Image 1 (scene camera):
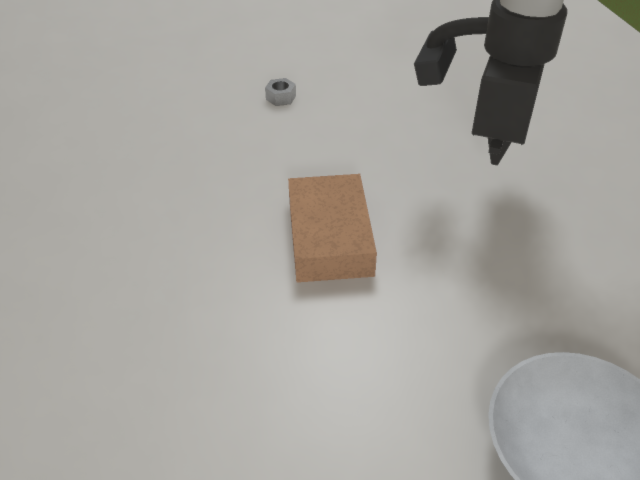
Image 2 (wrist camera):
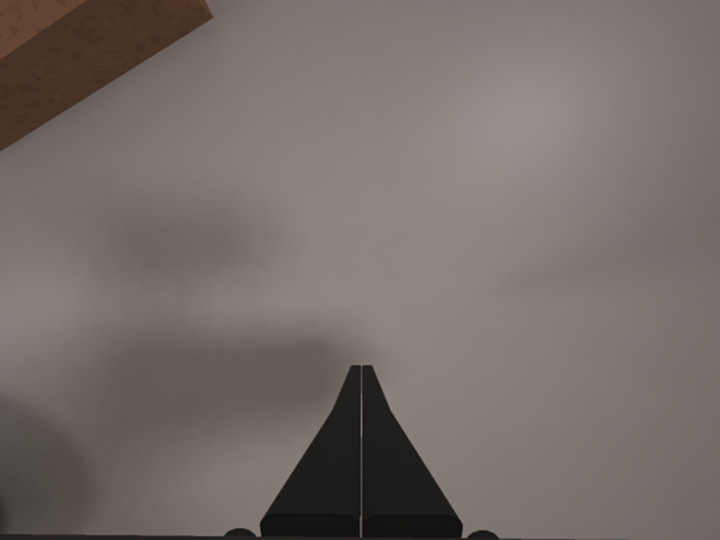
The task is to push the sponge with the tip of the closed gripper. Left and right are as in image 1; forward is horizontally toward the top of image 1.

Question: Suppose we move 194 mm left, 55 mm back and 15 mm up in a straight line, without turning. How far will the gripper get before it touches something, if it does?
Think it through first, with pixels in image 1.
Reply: Path of the gripper's tip: (494, 163) to (293, 190)
Height above the table: 36 mm to 51 mm
Nothing is in the way.
Answer: All the way
